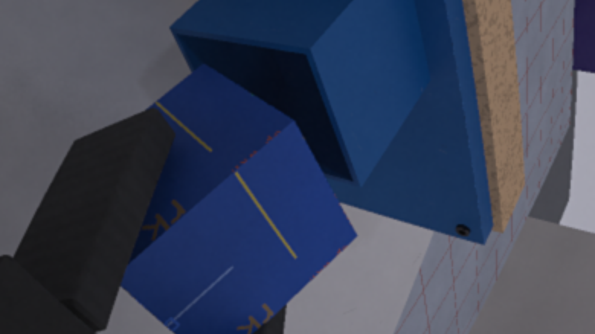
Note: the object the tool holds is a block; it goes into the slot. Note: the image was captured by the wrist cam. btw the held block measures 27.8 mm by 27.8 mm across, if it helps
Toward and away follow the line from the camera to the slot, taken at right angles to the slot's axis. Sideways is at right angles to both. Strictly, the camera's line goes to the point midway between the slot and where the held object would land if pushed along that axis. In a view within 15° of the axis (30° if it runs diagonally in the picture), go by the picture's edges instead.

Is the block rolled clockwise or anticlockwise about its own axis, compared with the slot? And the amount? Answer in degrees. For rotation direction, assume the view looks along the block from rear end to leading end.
Anticlockwise, 4°
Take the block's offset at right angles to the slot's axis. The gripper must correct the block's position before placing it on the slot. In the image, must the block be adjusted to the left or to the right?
To the left
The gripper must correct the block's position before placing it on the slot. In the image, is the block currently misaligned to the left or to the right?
To the right
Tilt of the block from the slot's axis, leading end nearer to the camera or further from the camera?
Nearer
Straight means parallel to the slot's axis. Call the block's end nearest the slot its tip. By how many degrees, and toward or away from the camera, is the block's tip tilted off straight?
15 degrees, toward the camera.
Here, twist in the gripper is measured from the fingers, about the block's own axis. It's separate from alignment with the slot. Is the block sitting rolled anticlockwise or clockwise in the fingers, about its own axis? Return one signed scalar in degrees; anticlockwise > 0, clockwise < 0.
-8
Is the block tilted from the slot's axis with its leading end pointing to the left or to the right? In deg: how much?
Right, 10°
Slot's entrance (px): (263, 108)
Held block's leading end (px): (279, 148)
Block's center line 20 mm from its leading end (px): (188, 227)
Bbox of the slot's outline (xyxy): [175, 33, 353, 181]
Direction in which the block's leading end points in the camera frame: [0.69, -0.62, 0.37]
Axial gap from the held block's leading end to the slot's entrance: 5 mm
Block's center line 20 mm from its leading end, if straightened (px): (209, 240)
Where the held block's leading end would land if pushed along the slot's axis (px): (294, 128)
